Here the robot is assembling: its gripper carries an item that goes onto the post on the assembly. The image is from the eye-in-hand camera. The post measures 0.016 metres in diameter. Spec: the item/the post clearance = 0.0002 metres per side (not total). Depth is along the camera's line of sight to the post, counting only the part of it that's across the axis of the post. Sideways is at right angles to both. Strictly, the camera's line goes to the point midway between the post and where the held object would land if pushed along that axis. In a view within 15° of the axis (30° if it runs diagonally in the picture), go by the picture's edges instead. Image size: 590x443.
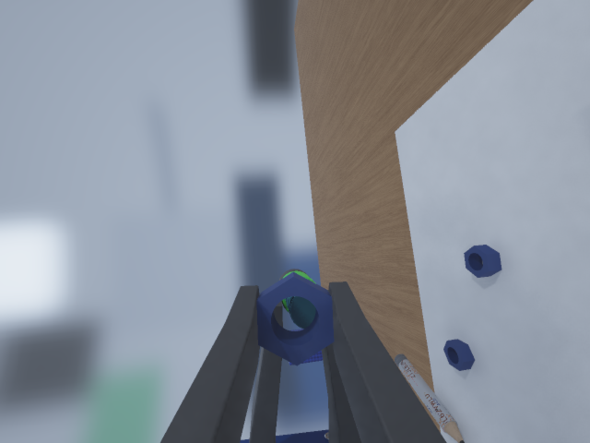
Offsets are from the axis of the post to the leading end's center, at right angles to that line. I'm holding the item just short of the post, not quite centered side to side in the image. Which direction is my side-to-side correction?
Rightward.
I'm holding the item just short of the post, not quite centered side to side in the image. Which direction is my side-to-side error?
Leftward.
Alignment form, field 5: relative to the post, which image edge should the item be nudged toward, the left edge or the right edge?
Right edge
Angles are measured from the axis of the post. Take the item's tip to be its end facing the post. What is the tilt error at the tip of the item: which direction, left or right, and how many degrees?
Right, 5°
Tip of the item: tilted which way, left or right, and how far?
5° to the right
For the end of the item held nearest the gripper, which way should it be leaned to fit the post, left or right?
right
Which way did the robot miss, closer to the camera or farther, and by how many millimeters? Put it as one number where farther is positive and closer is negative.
-3 mm
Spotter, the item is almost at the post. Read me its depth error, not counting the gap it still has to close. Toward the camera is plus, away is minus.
+3 mm
